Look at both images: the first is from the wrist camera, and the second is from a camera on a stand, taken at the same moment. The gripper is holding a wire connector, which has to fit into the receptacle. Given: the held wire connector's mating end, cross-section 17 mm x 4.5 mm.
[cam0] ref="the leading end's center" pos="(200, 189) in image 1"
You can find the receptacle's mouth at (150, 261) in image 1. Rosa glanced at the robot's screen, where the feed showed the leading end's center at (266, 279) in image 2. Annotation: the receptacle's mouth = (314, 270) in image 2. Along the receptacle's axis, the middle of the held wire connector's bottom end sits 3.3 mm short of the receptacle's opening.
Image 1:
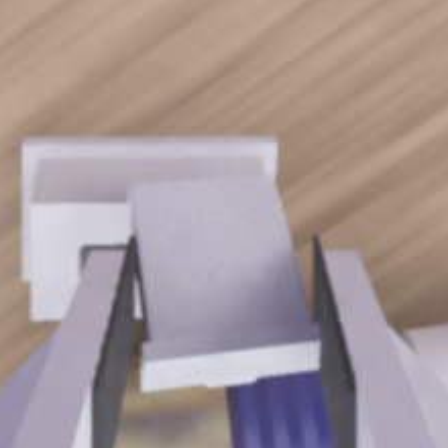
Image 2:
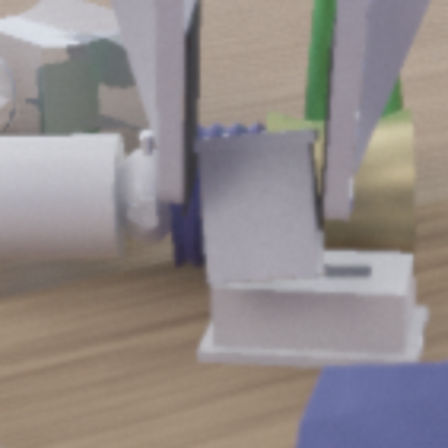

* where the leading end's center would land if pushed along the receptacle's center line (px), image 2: (267, 300)
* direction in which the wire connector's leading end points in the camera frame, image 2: [0.09, 1.00, -0.04]
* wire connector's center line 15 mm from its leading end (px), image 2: (258, 178)
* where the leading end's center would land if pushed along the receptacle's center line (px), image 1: (198, 173)
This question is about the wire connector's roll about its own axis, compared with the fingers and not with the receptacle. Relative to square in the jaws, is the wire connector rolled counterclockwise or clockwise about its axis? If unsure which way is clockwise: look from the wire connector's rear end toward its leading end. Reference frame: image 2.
clockwise
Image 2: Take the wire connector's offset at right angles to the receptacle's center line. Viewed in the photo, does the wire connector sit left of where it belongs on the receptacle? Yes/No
Yes
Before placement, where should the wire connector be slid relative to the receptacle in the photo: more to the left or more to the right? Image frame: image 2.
It should be slid more to the right.
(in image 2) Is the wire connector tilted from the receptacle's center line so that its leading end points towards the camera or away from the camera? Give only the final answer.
towards
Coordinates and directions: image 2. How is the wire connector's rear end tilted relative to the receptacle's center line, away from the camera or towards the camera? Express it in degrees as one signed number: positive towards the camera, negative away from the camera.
-17
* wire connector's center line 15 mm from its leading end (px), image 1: (223, 305)
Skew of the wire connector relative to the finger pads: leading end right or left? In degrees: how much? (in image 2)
11° right
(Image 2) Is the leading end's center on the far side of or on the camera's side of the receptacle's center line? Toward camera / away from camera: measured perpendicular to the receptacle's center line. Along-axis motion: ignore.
camera's side
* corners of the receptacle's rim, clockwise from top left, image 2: (260, 262), (373, 266), (369, 278), (254, 274)
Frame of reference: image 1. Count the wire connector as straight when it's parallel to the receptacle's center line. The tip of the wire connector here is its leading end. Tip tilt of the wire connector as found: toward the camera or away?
As found, the tip is tilted 17° toward the camera.
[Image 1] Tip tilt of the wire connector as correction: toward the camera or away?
As correction, the tip should be tilted 17° away from the camera.
